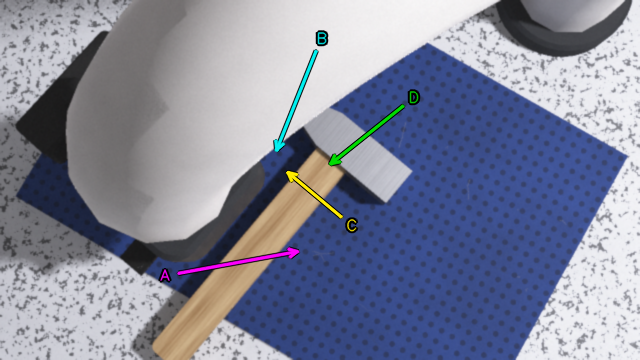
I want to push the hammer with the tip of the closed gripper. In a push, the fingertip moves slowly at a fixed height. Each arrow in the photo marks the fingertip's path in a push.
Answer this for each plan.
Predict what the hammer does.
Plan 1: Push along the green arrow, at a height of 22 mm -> It slides along with almost no turn.
